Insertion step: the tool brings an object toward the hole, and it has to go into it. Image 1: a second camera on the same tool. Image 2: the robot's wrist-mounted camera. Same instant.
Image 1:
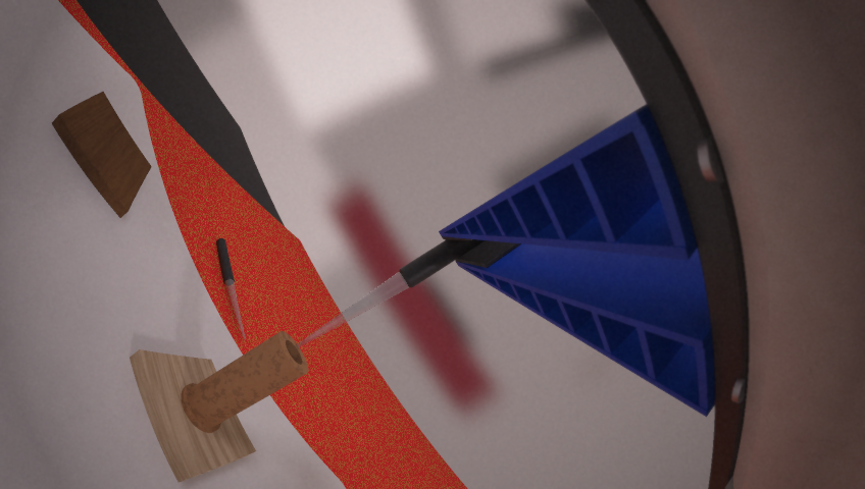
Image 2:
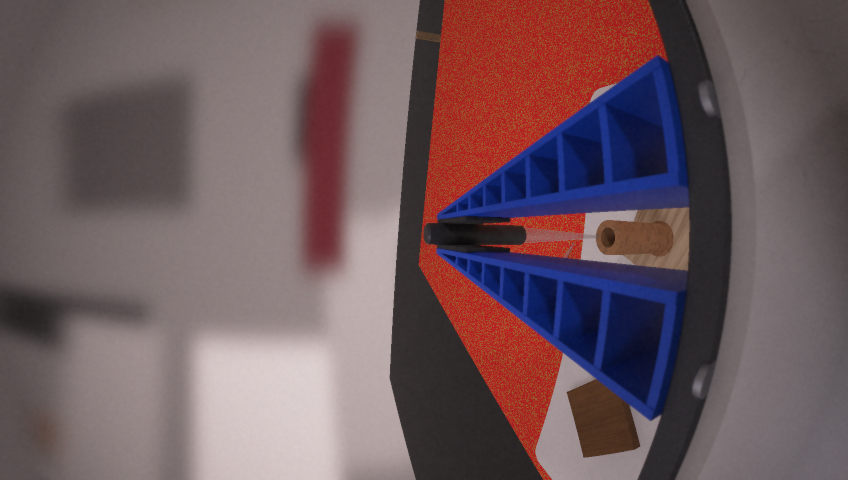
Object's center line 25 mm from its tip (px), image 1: [345, 316]
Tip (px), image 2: [597, 236]
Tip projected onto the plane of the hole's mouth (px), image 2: [597, 236]
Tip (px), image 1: [297, 346]
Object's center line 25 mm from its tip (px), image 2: [566, 236]
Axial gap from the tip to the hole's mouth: 0 mm
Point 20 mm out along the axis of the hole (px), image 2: [583, 237]
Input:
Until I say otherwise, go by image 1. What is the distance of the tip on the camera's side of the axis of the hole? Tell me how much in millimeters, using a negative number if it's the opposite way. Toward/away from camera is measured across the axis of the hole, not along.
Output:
-8
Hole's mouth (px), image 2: [607, 237]
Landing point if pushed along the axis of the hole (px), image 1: [297, 346]
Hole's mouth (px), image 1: [293, 352]
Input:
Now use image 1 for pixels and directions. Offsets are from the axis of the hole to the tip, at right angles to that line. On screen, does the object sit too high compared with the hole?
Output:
Yes
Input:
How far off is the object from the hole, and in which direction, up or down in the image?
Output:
1 mm up
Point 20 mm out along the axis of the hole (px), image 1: [334, 327]
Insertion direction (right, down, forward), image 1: [-0.83, 0.52, -0.21]
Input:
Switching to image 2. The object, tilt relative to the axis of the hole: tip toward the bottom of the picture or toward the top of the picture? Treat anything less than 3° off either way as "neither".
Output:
neither
